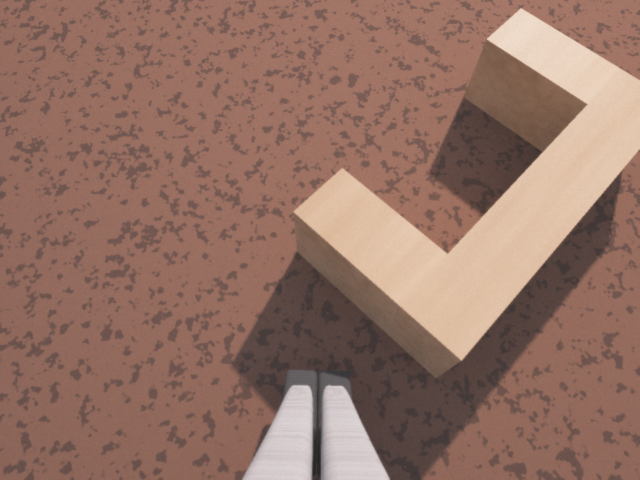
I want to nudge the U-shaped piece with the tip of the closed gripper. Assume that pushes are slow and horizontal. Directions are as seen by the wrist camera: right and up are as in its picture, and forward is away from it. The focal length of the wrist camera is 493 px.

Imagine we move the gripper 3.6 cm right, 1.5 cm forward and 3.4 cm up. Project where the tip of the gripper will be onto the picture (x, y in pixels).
(427, 273)

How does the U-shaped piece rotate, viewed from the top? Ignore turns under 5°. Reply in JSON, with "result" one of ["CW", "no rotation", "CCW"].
{"result": "no rotation"}

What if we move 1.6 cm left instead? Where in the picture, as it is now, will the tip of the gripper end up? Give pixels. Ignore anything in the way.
(264, 391)

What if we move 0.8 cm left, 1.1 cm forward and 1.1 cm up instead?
(293, 347)

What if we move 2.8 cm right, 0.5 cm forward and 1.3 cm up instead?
(407, 344)

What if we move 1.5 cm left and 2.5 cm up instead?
(266, 307)
